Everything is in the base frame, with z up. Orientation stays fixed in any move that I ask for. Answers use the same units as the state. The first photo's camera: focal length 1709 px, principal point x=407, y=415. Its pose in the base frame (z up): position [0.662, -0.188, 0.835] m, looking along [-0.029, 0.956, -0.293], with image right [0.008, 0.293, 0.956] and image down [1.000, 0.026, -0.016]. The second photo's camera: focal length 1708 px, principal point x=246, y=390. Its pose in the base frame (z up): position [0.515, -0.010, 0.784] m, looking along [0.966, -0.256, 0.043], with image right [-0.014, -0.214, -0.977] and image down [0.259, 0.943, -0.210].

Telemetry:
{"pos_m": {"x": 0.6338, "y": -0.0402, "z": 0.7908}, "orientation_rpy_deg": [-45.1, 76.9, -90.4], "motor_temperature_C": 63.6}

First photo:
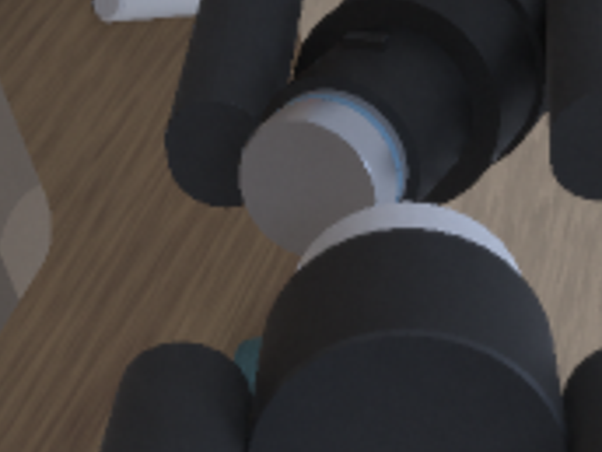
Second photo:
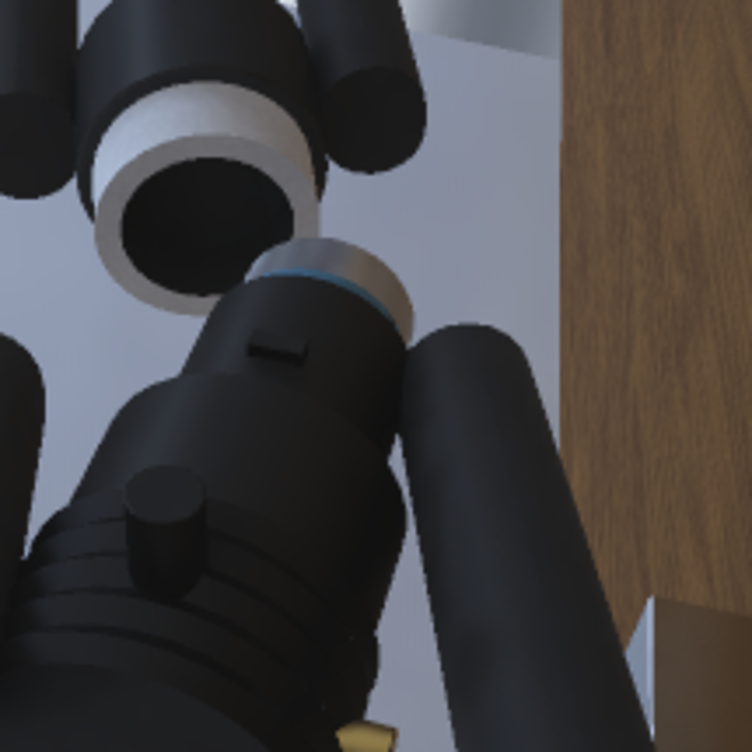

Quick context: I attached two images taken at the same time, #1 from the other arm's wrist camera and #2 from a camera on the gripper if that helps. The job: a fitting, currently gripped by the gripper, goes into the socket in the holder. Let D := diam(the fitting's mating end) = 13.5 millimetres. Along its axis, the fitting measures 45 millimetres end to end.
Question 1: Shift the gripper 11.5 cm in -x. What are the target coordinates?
{"x": 0.5188, "y": -0.0402, "z": 0.7908}
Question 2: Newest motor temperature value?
63.6 C
